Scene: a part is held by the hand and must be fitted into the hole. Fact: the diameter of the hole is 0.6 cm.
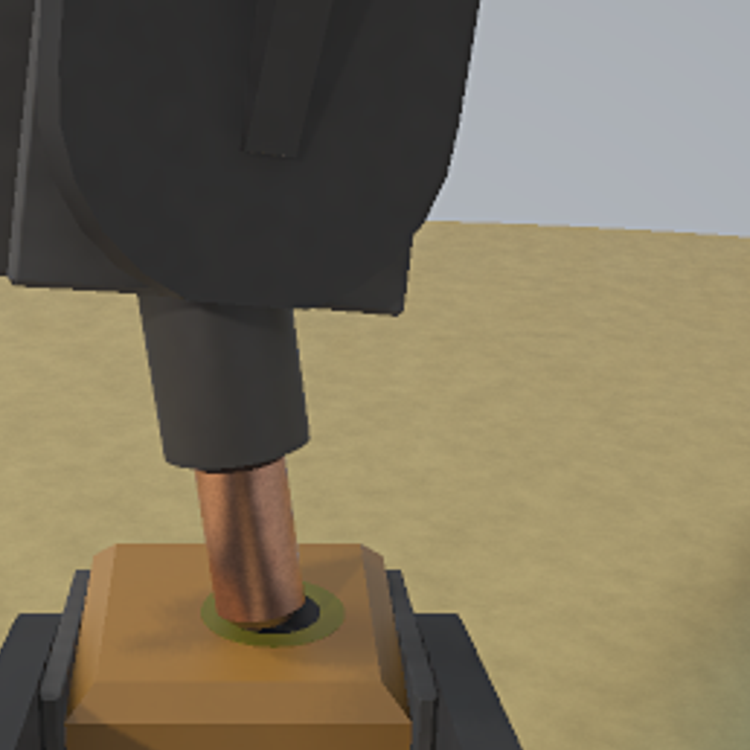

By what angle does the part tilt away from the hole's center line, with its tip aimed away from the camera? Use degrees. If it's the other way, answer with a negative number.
-7

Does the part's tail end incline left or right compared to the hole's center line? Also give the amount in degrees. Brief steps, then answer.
Tip at [262, 616]
10 mm back along its center line: [239, 462]
If it were straight, that would be at [263, 467]
The difference has a component of 24.5 px left
At about 17.01 px/mm, that's 24.5 / 17.01 = 1.4 mm
Its tail end leans asin(1.4 / 10) = 8° that way, so its tip points right
Final answer: 8° left

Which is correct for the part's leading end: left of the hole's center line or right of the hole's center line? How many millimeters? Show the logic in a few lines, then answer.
Tip at [262, 616], hole at [272, 611]
Gap along the axis ≈ 0.5 mm
Pushed straight in, it lands at [262, 623]
Its miss has a component of 10.5 px left
Scale that way ≈ 16.11 px/mm
Offset = 10.5 / 16.11 = 0.7 mm
Final answer: 0.7 mm left

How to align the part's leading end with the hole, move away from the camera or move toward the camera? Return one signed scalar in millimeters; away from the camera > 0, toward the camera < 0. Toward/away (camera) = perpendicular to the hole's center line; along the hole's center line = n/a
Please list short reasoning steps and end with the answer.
Tip at [262, 616], hole at [272, 611]
Gap along the axis ≈ 0.5 mm
Pushed straight in, it lands at [262, 623]
Its miss has a component of 12.2 px toward the camera
Scale that way ≈ 7.75 px/mm
Offset = 12.2 / 7.75 = 1.6 mm
Final answer: 1.6
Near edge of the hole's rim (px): [272, 635]
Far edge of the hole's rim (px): [272, 589]
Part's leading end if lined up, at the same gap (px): [272, 604]
